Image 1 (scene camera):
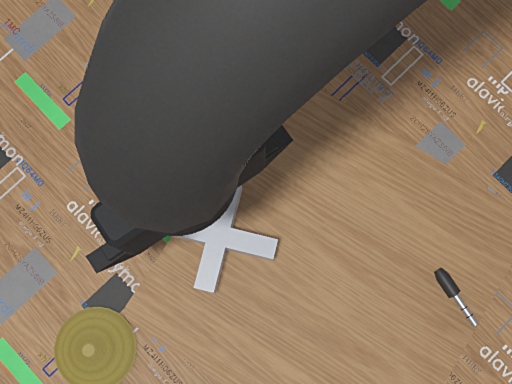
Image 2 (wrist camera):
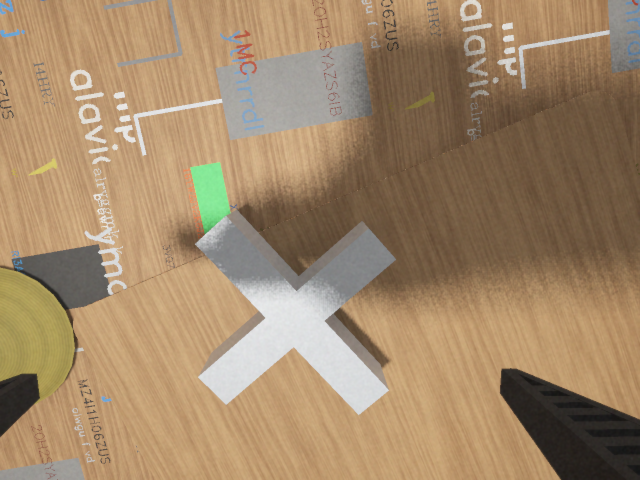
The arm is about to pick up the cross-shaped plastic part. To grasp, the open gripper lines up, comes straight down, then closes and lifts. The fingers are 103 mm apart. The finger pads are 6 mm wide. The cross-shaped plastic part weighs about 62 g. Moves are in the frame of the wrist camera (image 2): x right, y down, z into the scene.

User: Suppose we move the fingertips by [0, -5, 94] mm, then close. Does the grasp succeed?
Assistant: Yes.

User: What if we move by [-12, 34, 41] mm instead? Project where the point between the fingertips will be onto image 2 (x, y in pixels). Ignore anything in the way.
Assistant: [246, 446]

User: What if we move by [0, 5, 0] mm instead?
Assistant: [270, 407]

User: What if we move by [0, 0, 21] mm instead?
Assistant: [279, 358]

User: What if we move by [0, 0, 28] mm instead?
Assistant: [281, 351]
